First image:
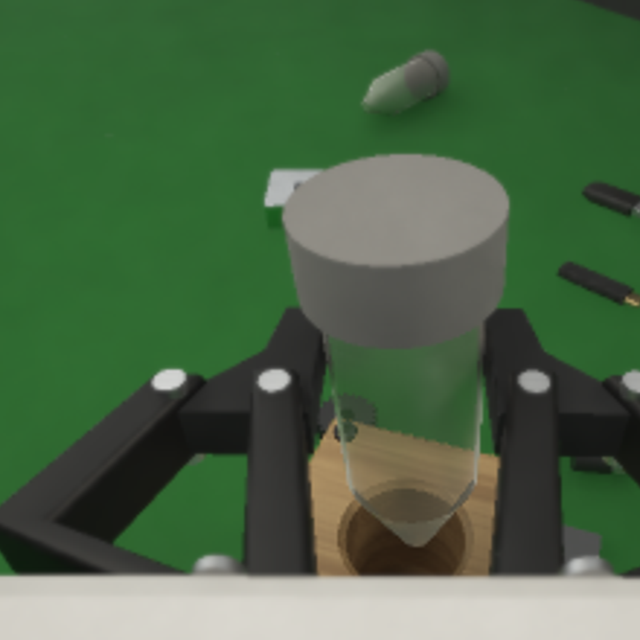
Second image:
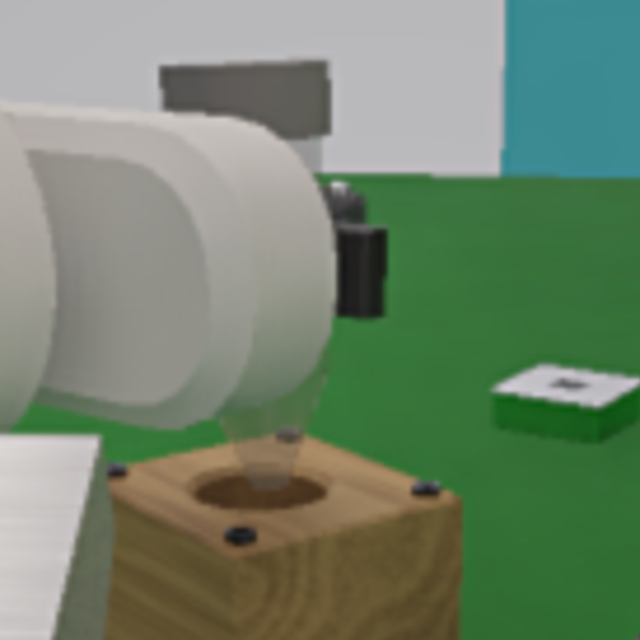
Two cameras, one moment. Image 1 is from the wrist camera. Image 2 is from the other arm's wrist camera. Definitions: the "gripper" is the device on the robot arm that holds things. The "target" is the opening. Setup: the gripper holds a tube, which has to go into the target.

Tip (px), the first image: [416, 533]
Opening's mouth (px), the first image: [405, 533]
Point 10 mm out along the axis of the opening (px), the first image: [405, 508]
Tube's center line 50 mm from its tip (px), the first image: [406, 376]
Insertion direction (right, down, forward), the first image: [-0.01, 0.76, 0.65]
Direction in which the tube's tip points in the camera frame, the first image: [0.05, 0.76, 0.65]
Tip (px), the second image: [269, 486]
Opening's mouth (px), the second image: [260, 485]
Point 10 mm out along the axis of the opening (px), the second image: [259, 439]
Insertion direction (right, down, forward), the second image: [-0.01, 0.95, 0.31]
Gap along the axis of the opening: 0.3 mm
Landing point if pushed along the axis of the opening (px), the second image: [269, 488]
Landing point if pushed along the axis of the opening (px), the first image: [416, 534]

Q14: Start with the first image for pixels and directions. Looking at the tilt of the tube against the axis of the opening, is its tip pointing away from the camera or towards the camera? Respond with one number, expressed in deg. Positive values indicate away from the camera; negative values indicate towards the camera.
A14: 0

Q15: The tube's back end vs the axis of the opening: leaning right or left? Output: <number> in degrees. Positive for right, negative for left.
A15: -3
